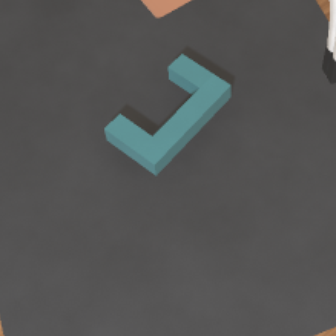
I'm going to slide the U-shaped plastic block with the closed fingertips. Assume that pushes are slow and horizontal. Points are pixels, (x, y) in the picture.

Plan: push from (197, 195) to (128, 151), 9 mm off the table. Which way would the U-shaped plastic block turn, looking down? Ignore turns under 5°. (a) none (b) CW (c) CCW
b
